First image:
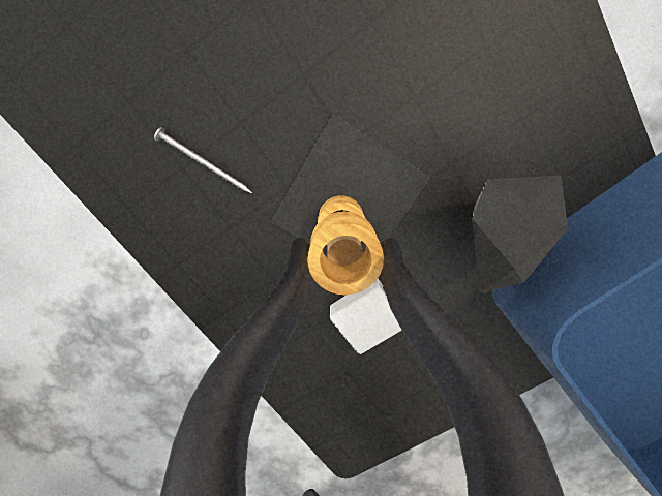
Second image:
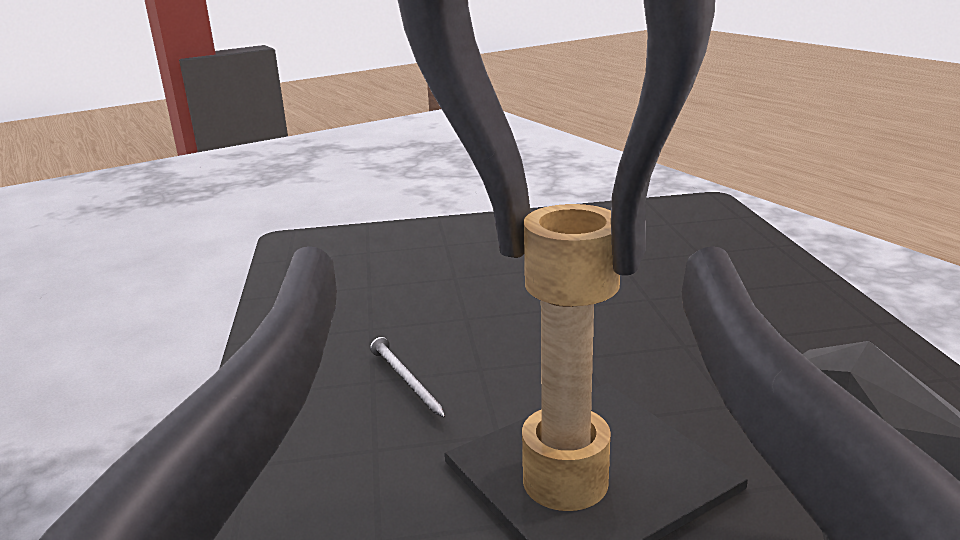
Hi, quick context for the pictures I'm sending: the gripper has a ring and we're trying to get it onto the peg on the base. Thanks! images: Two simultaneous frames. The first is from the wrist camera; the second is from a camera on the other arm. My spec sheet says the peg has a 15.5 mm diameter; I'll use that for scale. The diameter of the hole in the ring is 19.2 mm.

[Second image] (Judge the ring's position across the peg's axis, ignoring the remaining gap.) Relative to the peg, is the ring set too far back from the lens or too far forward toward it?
Too far back from the lens, 5.8 mm.

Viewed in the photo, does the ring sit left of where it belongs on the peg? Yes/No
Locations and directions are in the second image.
No
